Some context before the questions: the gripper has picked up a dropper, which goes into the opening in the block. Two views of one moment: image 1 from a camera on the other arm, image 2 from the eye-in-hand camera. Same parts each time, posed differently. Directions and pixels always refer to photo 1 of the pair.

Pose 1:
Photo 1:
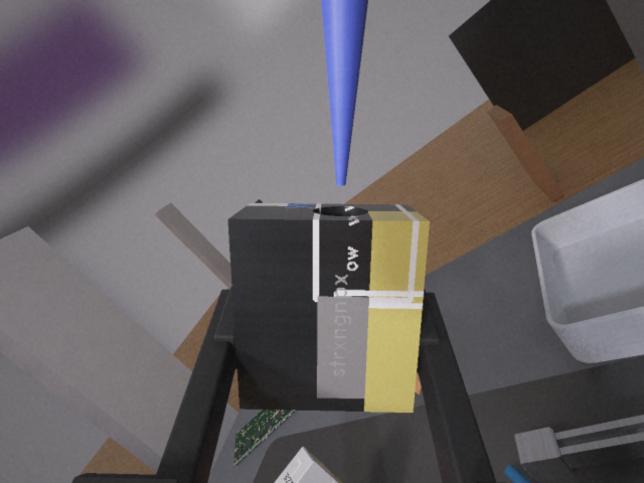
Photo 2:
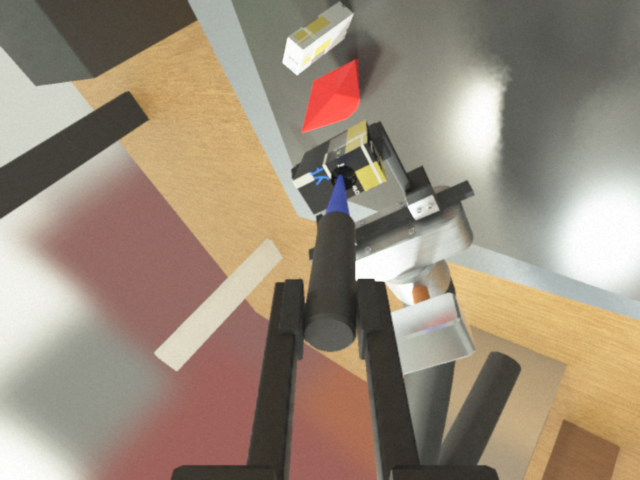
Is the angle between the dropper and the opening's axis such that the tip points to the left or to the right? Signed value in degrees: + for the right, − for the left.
0
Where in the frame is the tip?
(341, 185)

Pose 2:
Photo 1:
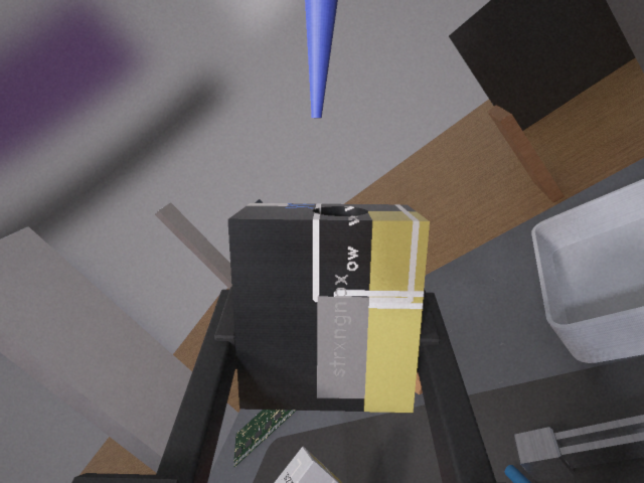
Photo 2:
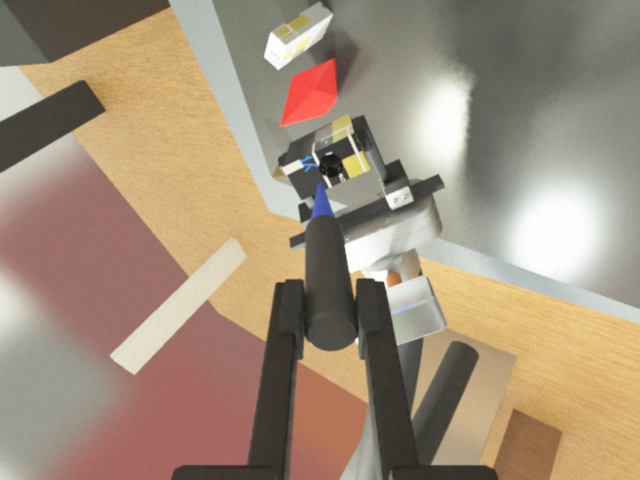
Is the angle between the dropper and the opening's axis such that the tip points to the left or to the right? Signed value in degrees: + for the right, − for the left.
-2
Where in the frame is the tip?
(316, 117)

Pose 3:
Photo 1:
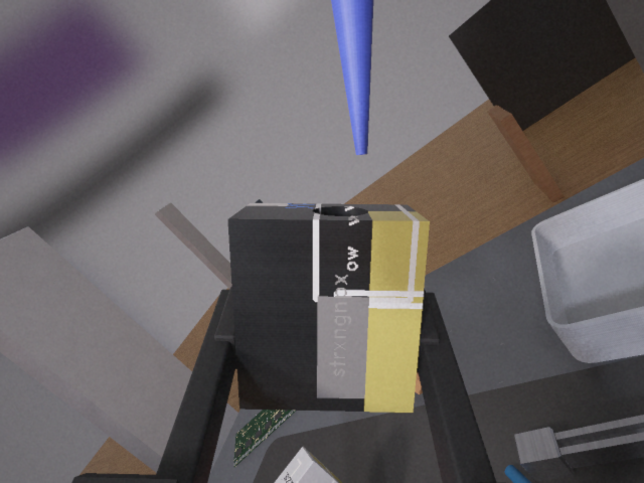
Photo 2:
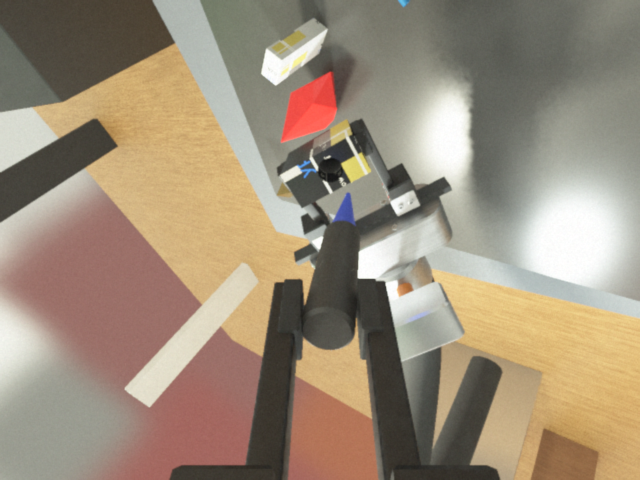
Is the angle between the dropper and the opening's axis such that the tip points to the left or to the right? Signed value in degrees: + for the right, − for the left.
6
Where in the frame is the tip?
(361, 154)

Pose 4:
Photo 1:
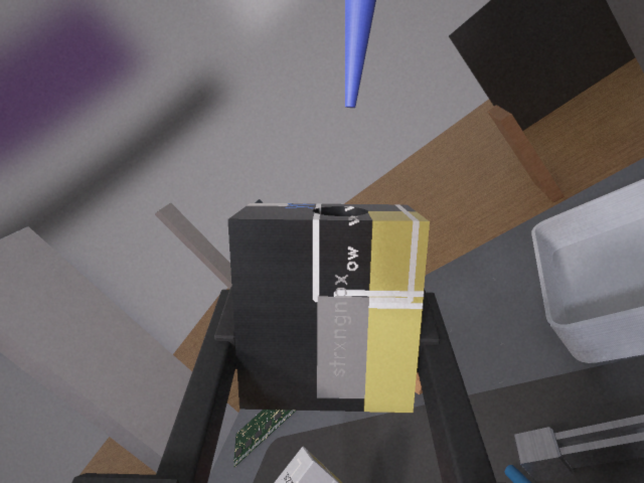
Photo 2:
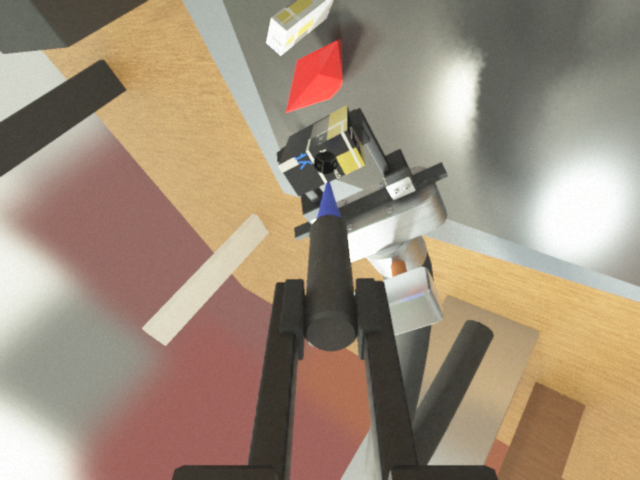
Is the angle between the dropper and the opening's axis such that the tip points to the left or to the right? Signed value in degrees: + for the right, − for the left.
-4
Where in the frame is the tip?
(350, 107)

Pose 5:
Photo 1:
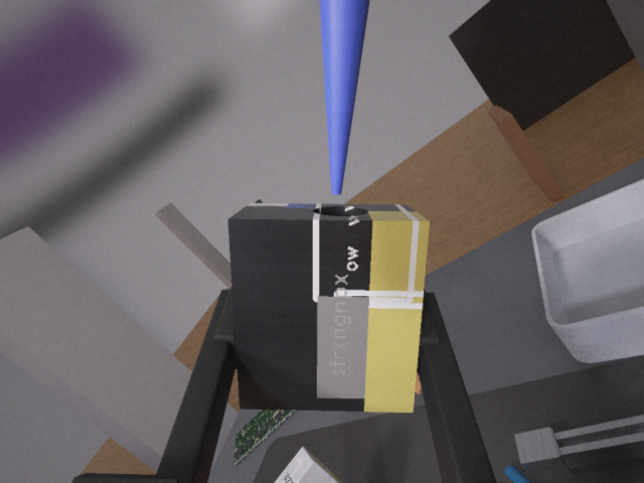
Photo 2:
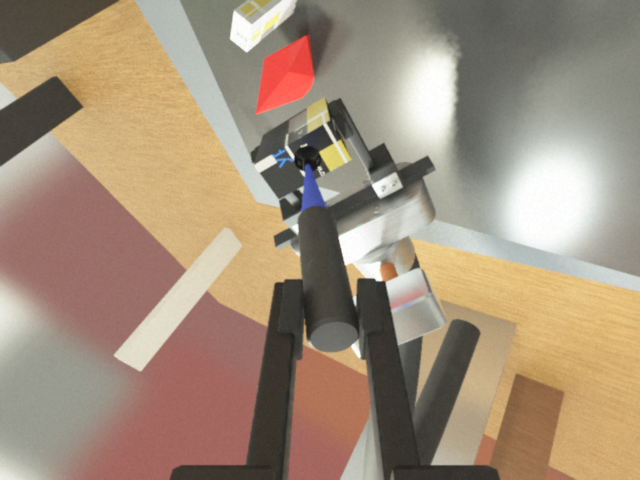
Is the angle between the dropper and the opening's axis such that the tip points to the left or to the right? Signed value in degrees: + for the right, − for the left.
-1
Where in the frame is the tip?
(336, 193)
